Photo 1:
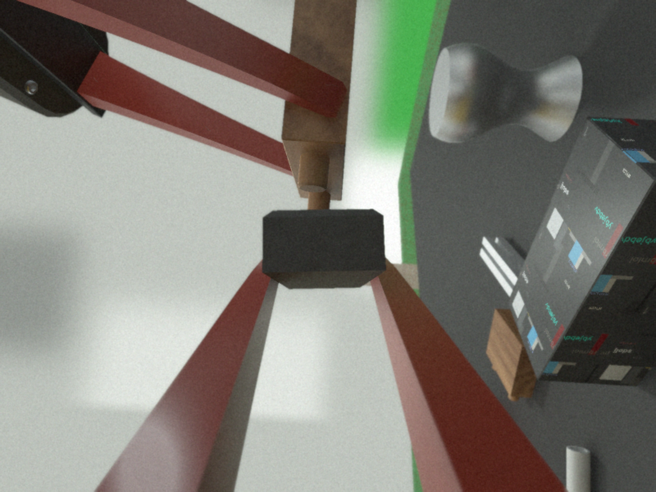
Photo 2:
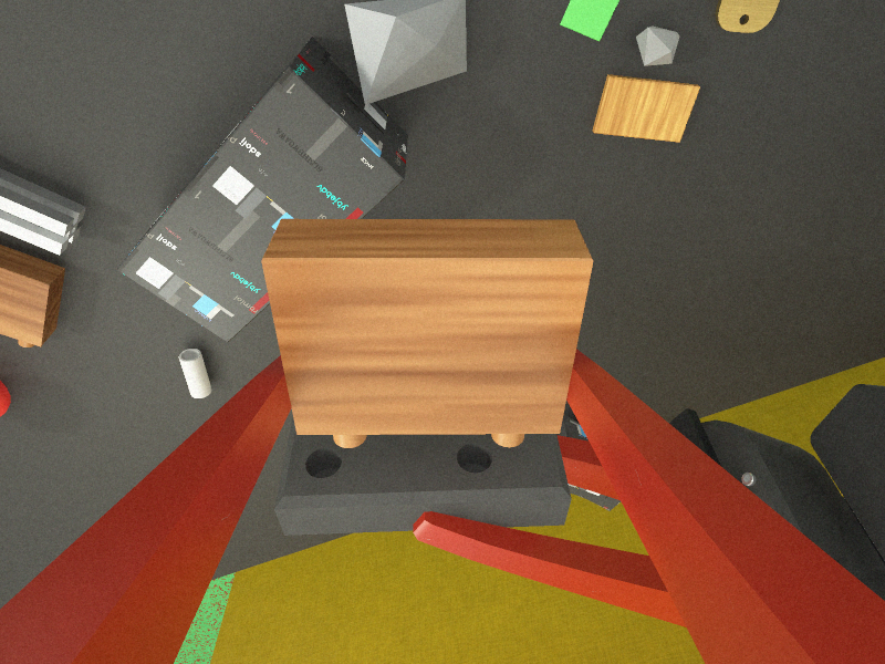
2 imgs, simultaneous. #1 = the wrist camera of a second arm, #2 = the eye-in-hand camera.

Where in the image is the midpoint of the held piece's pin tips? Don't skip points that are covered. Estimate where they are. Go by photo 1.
[315, 205]

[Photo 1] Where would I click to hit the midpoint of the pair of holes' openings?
[316, 238]

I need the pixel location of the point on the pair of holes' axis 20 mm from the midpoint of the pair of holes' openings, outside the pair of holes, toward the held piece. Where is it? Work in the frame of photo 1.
[315, 184]

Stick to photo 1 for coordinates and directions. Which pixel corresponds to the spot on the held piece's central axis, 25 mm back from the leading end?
[321, 135]

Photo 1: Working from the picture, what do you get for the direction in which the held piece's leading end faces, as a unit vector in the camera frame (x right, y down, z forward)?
[-0.08, 0.99, -0.14]

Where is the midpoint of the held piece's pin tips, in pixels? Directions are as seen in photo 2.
[429, 436]

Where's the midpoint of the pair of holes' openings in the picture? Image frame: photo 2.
[399, 460]

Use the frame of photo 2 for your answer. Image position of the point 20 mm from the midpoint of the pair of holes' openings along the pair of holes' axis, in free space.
[394, 413]

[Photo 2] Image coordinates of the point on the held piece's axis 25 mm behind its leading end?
[428, 364]

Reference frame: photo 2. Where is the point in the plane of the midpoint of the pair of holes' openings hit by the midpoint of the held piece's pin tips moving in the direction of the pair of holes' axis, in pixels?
[429, 458]

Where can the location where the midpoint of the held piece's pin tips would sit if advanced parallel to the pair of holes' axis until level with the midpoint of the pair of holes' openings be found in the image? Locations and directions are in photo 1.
[315, 234]

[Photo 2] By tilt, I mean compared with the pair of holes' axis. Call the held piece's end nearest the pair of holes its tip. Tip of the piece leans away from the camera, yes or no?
No

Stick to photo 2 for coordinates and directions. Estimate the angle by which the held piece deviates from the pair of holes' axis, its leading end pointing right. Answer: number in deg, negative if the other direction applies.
-1

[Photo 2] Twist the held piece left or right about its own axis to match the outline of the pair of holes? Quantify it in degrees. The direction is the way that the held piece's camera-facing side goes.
1 deg right

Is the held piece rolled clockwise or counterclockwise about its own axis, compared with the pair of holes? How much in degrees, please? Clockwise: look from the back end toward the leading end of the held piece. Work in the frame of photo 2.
1 deg clockwise

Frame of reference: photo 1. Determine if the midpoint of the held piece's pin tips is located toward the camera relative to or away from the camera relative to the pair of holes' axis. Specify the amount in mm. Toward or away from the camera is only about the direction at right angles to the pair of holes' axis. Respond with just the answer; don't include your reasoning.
8 mm toward

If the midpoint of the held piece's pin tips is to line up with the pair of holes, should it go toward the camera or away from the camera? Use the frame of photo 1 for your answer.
Away

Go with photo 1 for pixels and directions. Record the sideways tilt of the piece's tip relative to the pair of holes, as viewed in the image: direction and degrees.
Left, 6°
